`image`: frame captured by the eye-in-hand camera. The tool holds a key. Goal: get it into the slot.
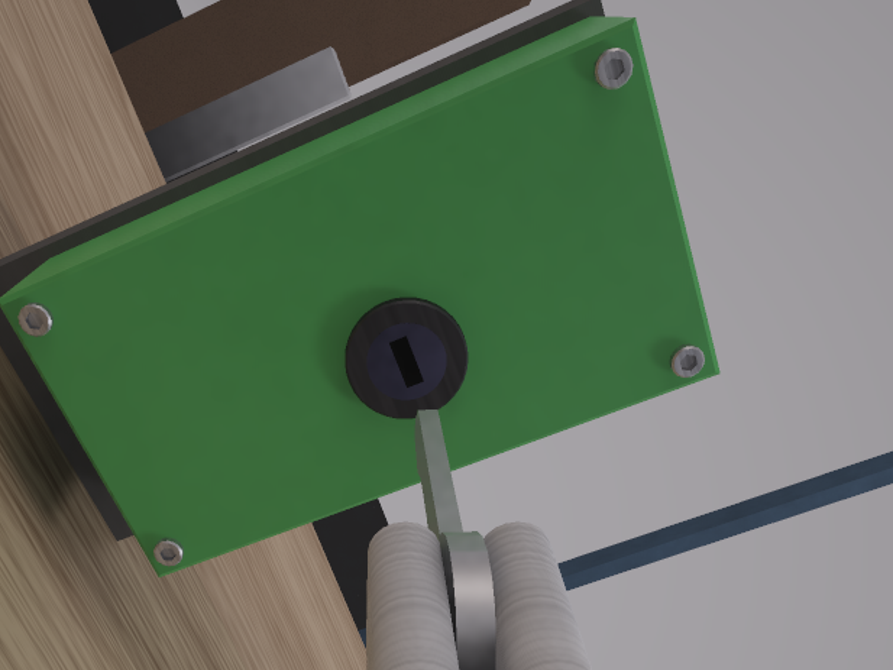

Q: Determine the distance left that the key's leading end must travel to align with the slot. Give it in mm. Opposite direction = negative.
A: 1.2
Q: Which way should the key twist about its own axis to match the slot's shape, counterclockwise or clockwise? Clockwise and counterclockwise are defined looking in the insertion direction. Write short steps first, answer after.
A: Across its tip, its midline runs from (414, 427) to (433, 426)
Matched to the slot, that would run from (415, 430) to (433, 423)
So it's rolled about 23° clockwise
=> Counterclockwise
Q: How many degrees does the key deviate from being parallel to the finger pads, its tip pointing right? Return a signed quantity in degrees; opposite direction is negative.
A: -1
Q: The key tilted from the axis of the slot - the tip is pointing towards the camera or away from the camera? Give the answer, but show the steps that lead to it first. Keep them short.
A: If it were straight, the key would be seen about 22° from end-on
It's seen about 30° from end-on
Its back end leans 30 - 22 = 8° away from the camera, so its tip points towards the camera
=> Towards
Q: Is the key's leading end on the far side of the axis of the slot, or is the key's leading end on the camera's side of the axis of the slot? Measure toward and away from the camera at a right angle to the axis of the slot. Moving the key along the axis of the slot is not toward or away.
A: Camera's side
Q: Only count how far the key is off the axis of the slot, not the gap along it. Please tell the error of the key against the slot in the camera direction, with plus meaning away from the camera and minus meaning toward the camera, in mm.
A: -5.3 mm
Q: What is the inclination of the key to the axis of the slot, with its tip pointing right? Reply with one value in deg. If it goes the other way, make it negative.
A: -1
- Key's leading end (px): (424, 426)
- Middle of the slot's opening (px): (406, 362)
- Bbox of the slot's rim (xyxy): [388, 335, 424, 387]
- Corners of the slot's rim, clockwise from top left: (388, 342), (406, 335), (424, 381), (406, 387)
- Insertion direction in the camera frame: [0.01, -0.48, 0.88]
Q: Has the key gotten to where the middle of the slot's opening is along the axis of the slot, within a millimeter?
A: No
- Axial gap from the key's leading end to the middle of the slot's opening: 44.7 mm
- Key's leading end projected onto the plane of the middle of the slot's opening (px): (409, 332)
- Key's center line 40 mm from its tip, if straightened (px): (448, 575)
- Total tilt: 7°
